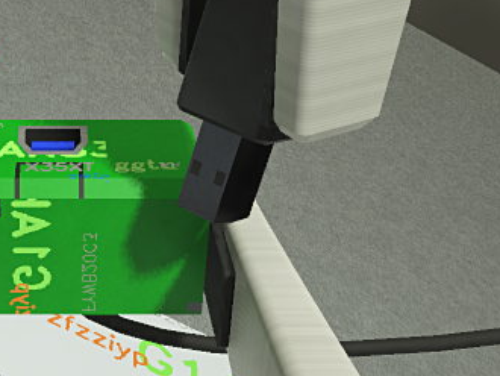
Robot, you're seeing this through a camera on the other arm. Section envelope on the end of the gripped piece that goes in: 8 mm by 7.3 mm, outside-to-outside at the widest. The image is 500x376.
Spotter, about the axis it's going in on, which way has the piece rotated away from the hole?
Clockwise

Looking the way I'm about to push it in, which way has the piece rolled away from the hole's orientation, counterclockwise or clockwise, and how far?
Clockwise, 40°.

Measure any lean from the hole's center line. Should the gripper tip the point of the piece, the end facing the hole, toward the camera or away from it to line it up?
Away from it

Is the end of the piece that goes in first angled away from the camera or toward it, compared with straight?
toward

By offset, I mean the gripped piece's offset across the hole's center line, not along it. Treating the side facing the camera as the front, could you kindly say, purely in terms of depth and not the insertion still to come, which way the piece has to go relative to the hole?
Toward the back

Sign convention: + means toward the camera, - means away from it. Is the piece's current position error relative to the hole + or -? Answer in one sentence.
The error is +.

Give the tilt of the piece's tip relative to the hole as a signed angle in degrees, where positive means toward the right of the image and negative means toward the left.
-13°

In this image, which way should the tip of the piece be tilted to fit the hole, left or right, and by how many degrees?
Right, 13 degrees

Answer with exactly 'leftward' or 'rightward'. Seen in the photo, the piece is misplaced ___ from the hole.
rightward

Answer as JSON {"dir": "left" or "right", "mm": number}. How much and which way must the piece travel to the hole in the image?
{"dir": "left", "mm": 21.9}
